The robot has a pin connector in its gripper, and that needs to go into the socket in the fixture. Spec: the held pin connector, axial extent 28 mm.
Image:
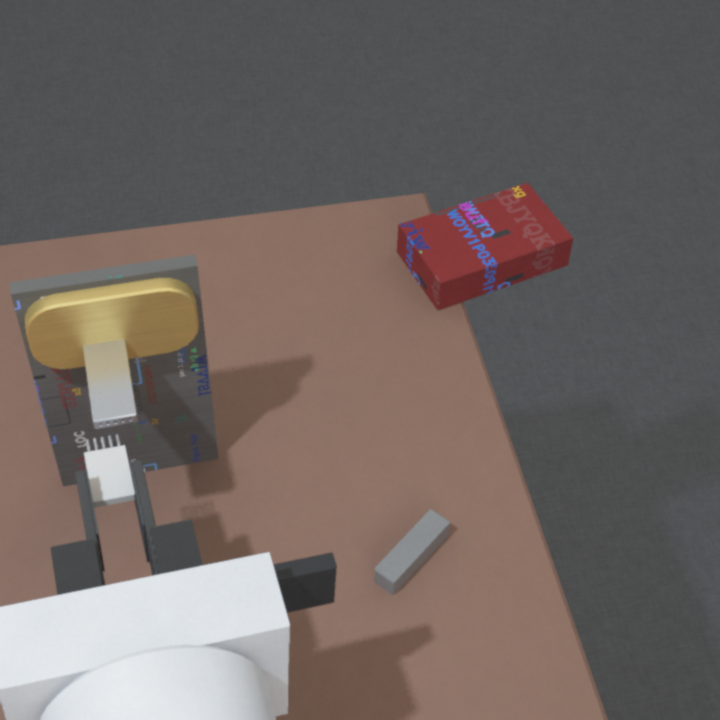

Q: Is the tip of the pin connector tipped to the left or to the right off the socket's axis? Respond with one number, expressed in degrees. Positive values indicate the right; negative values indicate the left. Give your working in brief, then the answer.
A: Tip at [102, 437]
20 mm back along its center line: [110, 482]
If it were straight, that would be at [108, 484]
The difference has a component of 2.5 px to the right
At about 3.06 px/mm, that's 2.5 / 3.06 = 0.8 mm
Its back end leans asin(0.8 / 20) = 2° that way, so its tip points to the left
=> -2
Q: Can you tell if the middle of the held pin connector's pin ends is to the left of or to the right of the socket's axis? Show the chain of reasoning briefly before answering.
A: Tip at [102, 437], socket at [115, 422]
Gap along the axis ≈ 2.0 mm
Pushed straight in, it lands at [101, 433]
Its miss has a component of 15.5 px to the left
Scale that way ≈ 2.97 px/mm
Offset = 15.5 / 2.97 = 5.2 mm
=> left
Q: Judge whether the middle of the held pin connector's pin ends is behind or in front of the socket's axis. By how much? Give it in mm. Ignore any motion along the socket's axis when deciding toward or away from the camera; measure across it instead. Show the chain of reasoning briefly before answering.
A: Tip at [102, 437], socket at [115, 422]
Gap along the axis ≈ 2.0 mm
Pushed straight in, it lands at [101, 433]
Its miss has a component of 9.0 px away from the viewer
Scale that way ≈ 1.8 px/mm
Offset = 9.0 / 1.8 = 5.0 mm
=> behind, 5.0 mm
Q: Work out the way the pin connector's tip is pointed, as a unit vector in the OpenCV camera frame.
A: [-0.27, -0.72, 0.64]
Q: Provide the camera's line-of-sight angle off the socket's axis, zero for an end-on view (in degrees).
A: 52°
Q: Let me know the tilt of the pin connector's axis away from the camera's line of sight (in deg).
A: 50°
